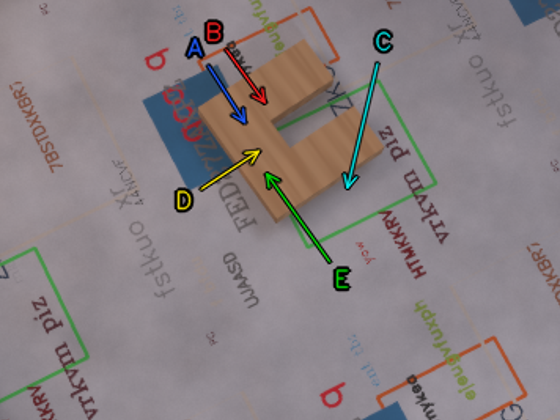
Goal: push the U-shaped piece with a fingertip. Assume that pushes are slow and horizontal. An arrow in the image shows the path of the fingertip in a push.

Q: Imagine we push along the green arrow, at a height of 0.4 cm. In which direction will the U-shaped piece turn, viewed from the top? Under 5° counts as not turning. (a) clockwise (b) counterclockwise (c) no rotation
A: a
